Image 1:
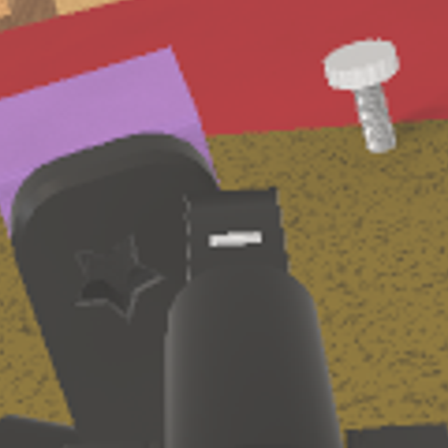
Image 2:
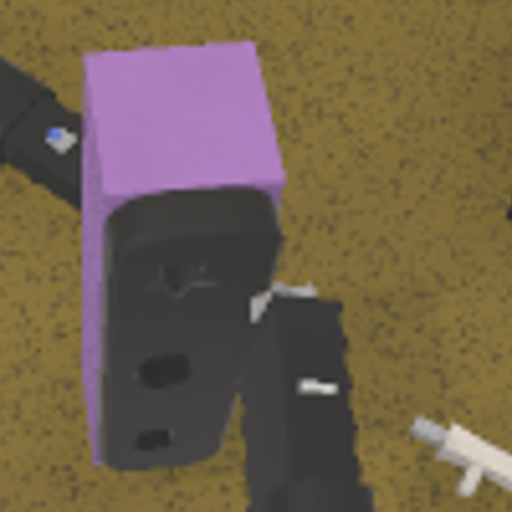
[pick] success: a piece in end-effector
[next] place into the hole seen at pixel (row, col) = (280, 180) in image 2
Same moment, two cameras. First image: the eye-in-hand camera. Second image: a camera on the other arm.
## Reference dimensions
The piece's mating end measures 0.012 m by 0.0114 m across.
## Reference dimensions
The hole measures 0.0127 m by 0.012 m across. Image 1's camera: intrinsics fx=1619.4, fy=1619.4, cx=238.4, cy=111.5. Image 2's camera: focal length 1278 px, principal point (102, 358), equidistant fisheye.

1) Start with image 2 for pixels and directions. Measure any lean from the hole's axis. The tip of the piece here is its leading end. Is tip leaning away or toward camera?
away
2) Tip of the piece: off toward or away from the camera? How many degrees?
Away, 6°
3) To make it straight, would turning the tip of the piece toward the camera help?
Yes
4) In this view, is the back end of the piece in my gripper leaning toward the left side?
Yes
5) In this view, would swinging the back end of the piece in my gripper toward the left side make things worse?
Yes
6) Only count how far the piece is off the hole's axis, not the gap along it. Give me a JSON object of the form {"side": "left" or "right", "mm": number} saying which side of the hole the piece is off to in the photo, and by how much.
{"side": "right", "mm": 18.4}
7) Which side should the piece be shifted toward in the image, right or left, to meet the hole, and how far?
Left, 18.4 mm
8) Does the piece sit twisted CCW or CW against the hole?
It sits twisted 12° CW.
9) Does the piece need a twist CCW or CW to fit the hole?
It needs a 12° twist CCW.
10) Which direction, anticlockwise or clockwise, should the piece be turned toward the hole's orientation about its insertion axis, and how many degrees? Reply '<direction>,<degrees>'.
anticlockwise,12
